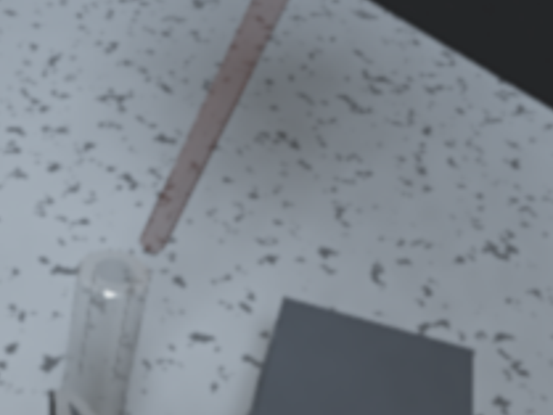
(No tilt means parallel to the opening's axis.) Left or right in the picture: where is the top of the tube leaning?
Right
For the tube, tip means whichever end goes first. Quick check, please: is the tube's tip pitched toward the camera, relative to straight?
No
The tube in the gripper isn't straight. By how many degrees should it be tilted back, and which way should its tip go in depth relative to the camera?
9°, tip toward the camera
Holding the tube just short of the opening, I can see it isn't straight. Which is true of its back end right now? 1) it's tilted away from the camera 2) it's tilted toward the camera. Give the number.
2
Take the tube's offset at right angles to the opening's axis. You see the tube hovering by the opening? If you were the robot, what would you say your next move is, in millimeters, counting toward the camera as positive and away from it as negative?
+9.5 mm
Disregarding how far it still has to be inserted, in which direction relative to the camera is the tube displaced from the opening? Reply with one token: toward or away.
away
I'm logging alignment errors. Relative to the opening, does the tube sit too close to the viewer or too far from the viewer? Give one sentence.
It sits too far from the viewer.
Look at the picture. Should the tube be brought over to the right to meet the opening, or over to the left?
left
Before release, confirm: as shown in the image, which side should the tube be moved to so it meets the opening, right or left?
Left
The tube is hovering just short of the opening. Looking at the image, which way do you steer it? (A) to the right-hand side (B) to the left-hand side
B
